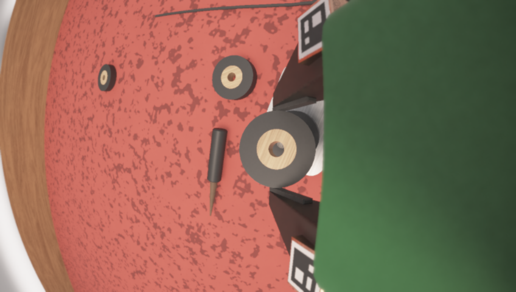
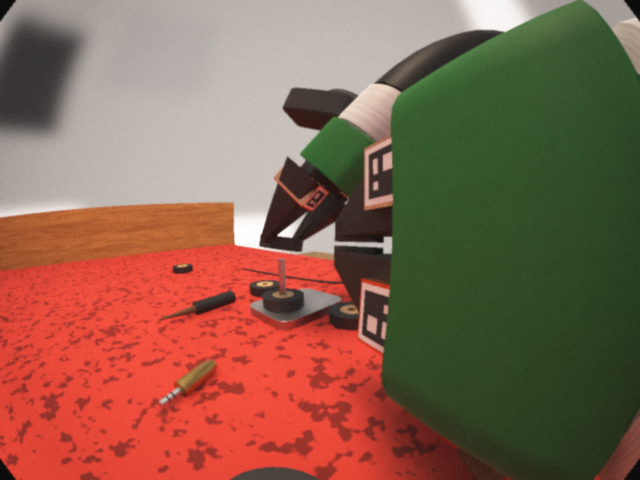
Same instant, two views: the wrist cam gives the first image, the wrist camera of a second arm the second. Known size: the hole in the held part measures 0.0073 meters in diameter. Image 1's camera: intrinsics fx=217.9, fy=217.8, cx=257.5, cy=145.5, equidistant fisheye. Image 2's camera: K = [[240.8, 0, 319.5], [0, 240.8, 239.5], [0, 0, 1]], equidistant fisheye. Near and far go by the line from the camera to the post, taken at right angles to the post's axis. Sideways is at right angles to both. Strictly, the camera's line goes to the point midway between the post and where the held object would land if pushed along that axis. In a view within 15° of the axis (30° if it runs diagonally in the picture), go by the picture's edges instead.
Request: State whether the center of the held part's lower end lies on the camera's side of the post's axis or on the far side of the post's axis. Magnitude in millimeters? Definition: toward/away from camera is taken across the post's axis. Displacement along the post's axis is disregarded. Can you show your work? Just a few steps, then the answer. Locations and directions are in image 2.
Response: Image 2: leading end at [280, 249], post at [281, 259]
Image 1: leading end at [279, 149], post at [282, 142]
Let g be the gap along the axis, d the offset away from image 2's camera, and s the offset to the right in image 2
s ≈ -0.5 mm
In image 2 it looks 8.0 mm out along the axis: 0.98 g + 0.18 d = 8.0
In image 1 it looks 2.3 mm across the axis (down is positive): -1.0 d = 2.3
Solving: g = 8.6 mm, d = -2.3 mm
Answer: 2.3 mm to the camera's side

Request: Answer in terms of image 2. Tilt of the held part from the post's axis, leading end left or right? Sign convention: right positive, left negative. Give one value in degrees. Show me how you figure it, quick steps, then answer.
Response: Leading end at [280, 249]
10 mm back along its center line: [281, 237]
If it were straight, that would be at [279, 237]
The difference has a component of 2.0 px right
At about 1.24 px/mm, that's 2.0 / 1.24 = 1.6 mm
Its rear end leans asin(1.6 / 10) = 9° that way, so its leading end points left
Answer: -9

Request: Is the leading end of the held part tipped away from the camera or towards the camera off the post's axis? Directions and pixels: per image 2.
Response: towards
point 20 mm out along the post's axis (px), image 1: [271, 148]
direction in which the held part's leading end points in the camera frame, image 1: [0.25, 0.03, 0.97]
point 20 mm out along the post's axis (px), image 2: [280, 234]
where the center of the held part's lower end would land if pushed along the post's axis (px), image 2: [280, 259]
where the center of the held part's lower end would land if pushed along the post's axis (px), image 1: [283, 147]
